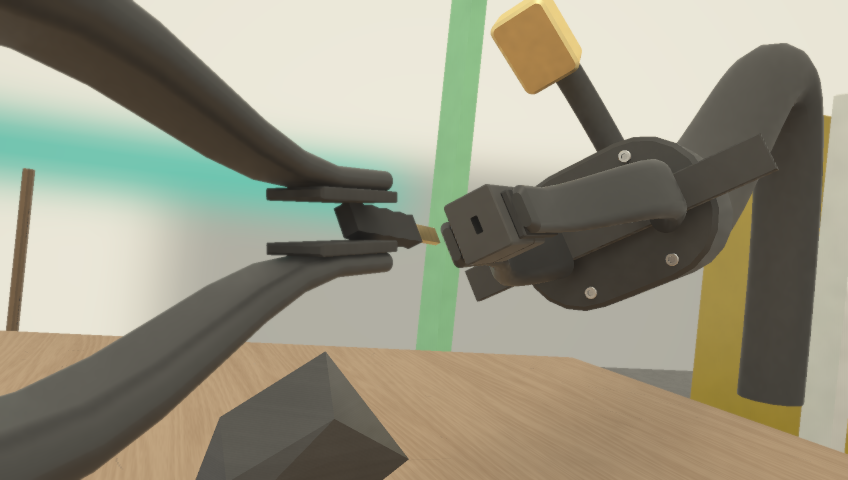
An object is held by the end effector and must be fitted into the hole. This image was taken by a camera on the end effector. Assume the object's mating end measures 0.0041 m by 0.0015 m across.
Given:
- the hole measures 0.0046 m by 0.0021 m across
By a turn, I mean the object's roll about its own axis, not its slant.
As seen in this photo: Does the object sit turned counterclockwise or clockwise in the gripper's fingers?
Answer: Counterclockwise
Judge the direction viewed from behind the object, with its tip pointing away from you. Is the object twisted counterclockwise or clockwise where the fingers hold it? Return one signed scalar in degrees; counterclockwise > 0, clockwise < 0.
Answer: 25
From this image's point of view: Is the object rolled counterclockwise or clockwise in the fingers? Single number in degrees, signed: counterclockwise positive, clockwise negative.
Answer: 25
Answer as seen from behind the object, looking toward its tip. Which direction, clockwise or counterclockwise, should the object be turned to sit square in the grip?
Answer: Clockwise
